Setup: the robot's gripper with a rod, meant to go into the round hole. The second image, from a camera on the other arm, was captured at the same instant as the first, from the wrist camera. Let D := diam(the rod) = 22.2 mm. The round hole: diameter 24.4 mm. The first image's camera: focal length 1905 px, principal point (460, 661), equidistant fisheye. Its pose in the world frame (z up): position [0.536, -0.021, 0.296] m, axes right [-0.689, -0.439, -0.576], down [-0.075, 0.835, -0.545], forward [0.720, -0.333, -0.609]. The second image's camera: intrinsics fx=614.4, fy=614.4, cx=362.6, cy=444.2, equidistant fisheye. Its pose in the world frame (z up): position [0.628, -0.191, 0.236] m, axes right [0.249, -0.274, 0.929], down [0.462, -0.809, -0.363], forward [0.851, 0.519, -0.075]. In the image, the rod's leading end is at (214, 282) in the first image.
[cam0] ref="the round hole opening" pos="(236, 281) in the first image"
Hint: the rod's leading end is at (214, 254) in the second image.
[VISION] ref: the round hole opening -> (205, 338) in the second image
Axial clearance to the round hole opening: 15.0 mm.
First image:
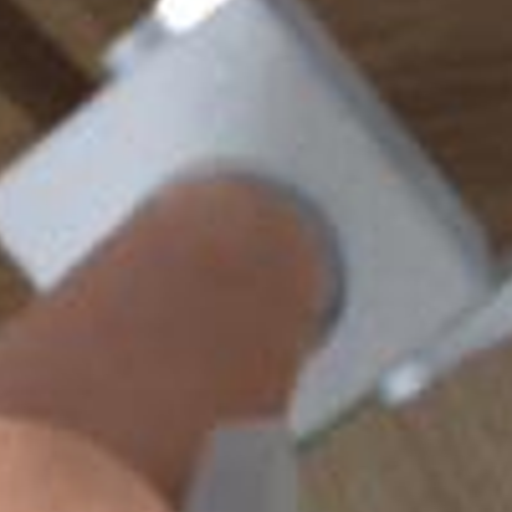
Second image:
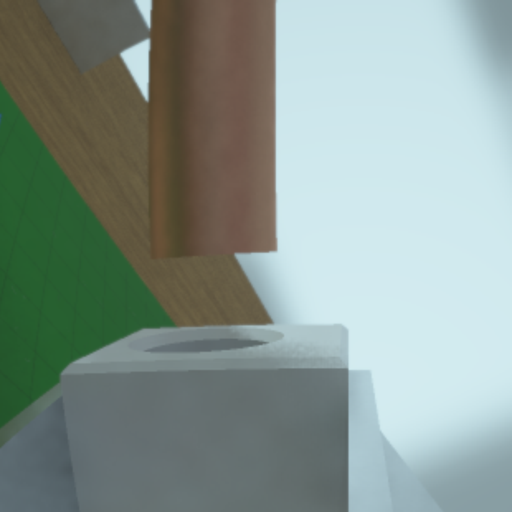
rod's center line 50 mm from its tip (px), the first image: (142, 395)
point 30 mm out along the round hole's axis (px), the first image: (204, 332)
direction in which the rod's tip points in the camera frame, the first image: [-0.01, -0.36, 0.93]
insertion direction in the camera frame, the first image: [-0.01, -0.35, 0.94]
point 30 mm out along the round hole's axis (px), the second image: (201, 171)
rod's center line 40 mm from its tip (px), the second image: (212, 37)
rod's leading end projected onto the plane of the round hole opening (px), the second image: (217, 339)
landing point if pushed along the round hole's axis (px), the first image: (230, 260)

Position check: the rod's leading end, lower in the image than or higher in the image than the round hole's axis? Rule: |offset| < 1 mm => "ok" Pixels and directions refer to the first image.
higher

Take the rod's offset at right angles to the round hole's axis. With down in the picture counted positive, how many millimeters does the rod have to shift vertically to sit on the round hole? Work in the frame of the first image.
2 mm

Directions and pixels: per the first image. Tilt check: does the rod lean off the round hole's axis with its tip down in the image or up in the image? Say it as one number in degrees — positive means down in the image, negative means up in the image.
-1

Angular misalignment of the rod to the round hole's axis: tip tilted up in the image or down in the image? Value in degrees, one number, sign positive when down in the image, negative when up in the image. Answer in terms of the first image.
-1

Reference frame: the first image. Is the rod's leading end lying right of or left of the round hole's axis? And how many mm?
left, 1 mm

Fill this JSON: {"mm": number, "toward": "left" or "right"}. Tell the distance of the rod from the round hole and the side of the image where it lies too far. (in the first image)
{"mm": 1, "toward": "left"}
